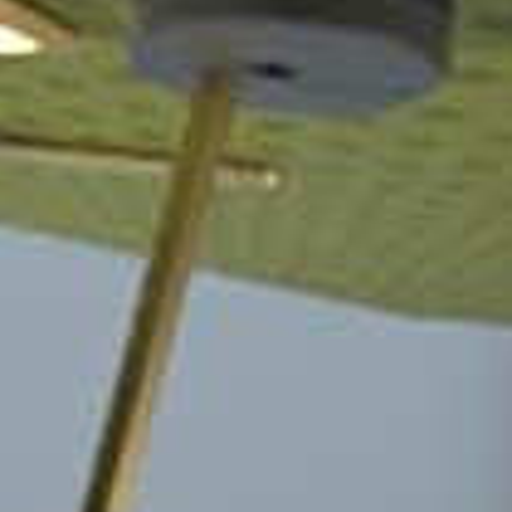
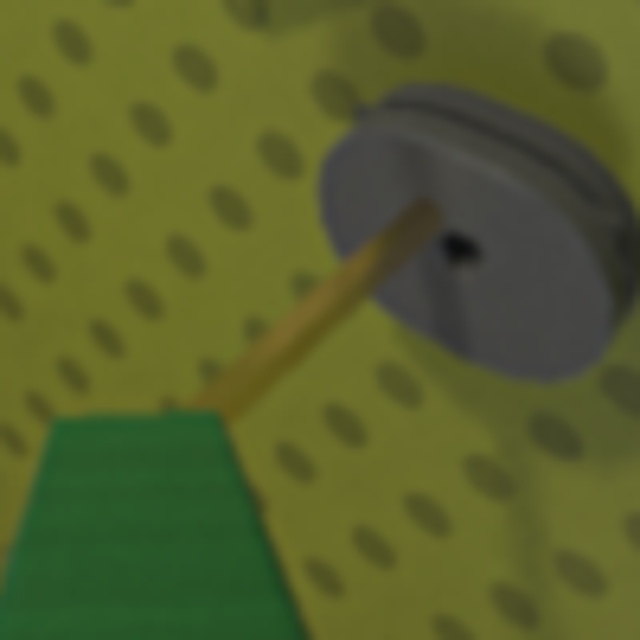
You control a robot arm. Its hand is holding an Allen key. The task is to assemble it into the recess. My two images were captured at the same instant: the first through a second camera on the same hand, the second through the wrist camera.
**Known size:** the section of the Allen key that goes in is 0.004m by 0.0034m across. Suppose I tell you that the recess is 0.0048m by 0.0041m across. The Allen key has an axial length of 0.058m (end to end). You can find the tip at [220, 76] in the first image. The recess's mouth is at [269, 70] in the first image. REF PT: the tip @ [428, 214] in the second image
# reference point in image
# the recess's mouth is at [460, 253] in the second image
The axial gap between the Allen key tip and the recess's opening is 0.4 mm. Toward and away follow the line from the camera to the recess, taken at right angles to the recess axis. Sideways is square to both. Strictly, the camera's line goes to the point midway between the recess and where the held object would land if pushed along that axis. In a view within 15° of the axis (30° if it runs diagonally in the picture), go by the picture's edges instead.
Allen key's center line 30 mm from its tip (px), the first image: [121, 439]
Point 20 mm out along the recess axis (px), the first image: [237, 322]
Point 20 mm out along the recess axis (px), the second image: [341, 397]
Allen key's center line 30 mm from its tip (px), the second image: [230, 395]
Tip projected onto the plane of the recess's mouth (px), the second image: [430, 211]
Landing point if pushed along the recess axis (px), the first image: [220, 72]
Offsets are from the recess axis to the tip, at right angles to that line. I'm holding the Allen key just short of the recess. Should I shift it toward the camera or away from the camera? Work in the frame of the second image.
I should shift it away from the camera.
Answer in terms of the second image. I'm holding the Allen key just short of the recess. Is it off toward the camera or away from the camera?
It's off toward the camera.
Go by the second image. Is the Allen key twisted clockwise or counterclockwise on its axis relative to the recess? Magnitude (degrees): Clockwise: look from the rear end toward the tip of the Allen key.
Can't tell exactly from this view: probably between 7 deg clockwise and 25 deg counterclockwise. I'd look again from closer, or from another side.
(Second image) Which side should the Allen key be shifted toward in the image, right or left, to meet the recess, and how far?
Right, 4.3 mm
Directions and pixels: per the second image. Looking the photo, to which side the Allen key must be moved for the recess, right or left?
Right
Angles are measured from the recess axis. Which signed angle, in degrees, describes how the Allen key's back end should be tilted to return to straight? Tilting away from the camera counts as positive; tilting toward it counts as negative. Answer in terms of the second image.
+6°
